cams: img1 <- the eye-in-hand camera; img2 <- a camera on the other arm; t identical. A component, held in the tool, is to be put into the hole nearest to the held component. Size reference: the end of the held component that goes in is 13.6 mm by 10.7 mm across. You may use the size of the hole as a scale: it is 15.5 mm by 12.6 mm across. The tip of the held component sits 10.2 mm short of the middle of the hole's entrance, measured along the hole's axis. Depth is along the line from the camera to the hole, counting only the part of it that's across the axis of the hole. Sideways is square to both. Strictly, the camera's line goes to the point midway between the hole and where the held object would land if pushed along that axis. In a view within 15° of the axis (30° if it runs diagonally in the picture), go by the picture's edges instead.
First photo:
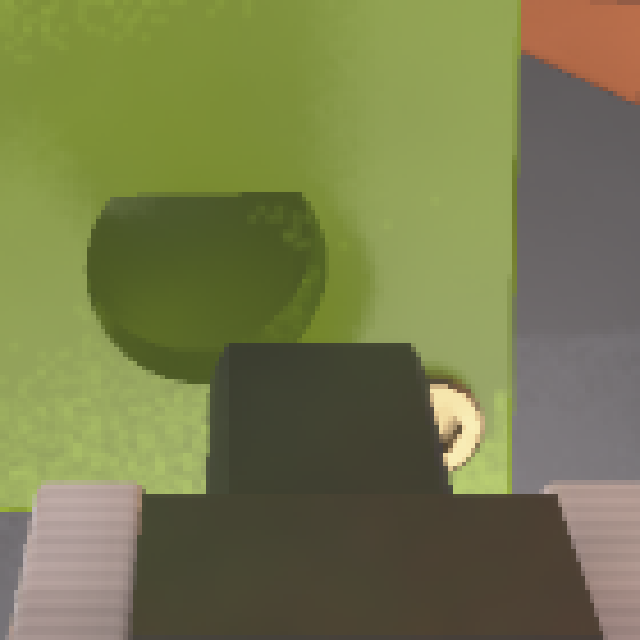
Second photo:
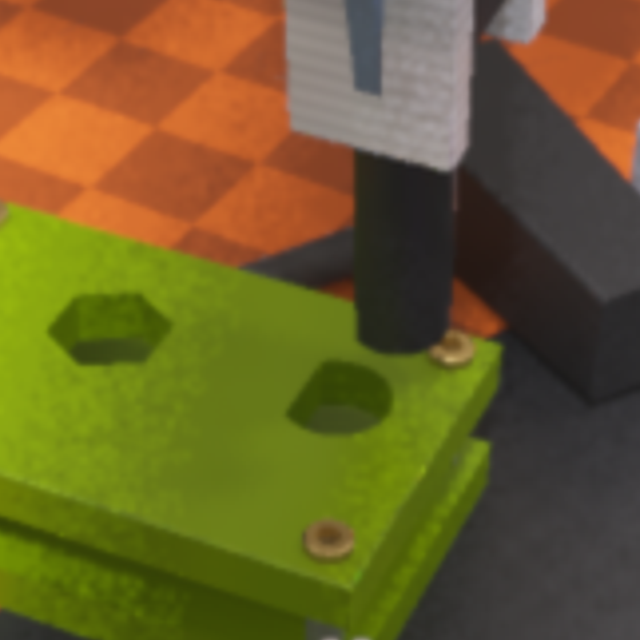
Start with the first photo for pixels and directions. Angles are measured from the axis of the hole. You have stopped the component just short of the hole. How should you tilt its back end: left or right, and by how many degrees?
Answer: Right, 5.1°
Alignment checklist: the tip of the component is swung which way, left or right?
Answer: right
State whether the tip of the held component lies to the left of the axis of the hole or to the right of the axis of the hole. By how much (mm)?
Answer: Right, 3 mm
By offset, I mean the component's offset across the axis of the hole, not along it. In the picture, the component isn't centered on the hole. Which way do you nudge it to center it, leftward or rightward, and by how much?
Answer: Leftward, 3 mm
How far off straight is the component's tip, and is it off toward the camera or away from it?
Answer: 2.3°, away from the camera
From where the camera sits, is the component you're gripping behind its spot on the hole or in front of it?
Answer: Behind
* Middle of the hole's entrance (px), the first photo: [206, 267]
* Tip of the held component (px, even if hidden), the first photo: [319, 402]
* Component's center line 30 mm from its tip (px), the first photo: [336, 571]
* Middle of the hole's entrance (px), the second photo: [336, 397]
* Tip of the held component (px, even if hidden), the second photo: [399, 322]
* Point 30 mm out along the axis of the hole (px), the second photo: [343, 206]
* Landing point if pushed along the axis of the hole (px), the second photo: [395, 383]
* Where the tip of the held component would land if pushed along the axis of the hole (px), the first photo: [299, 356]
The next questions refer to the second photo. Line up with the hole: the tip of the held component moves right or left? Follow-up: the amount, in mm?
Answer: Left, 8 mm
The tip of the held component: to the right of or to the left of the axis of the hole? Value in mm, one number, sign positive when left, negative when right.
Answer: -8
